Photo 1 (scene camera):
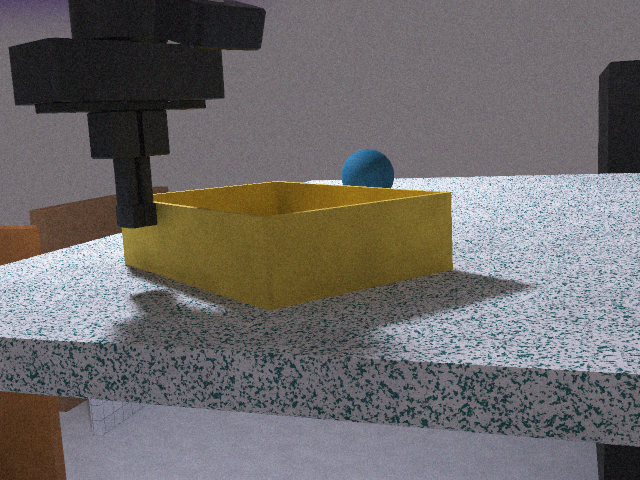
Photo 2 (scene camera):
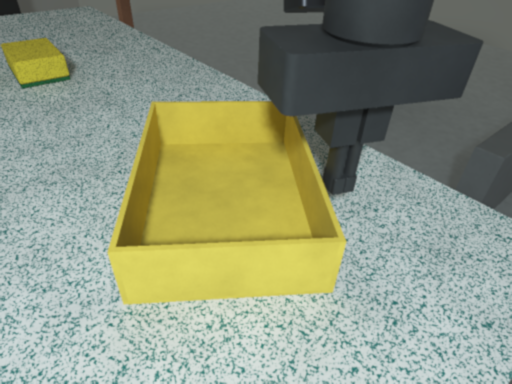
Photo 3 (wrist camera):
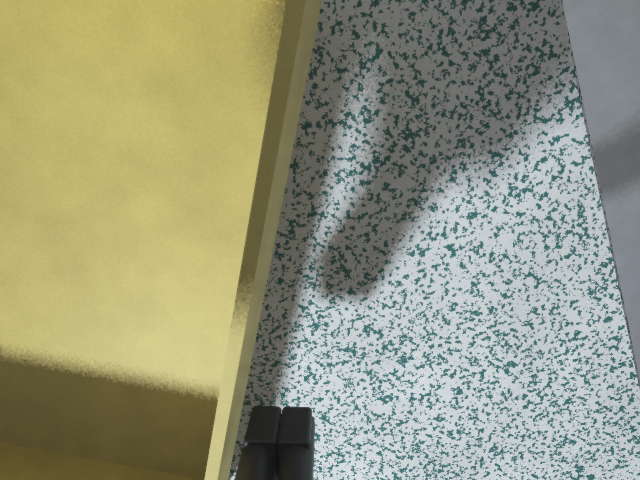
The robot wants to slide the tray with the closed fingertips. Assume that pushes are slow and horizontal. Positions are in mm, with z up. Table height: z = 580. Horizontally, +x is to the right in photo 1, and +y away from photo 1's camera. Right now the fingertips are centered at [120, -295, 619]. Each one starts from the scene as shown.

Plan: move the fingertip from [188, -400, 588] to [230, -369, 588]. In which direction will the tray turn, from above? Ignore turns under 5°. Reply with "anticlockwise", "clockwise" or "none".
anticlockwise

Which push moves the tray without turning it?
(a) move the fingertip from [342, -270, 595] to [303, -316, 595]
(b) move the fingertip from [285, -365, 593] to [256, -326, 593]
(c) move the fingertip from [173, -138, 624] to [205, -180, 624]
(b)

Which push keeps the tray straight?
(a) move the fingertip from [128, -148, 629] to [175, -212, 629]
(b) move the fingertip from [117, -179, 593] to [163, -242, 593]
(a)

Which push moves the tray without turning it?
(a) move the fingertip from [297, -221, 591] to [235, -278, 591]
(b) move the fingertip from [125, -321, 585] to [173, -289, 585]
(b)
